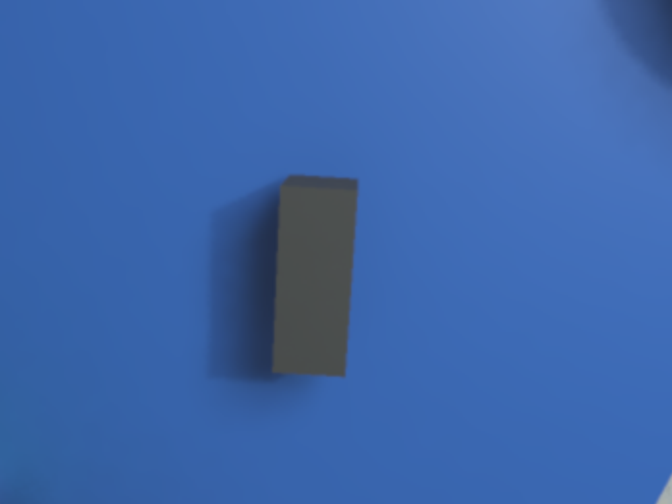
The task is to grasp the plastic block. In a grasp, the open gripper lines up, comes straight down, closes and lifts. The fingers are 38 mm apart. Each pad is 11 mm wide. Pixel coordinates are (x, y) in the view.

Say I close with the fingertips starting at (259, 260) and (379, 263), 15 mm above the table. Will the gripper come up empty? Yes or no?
No
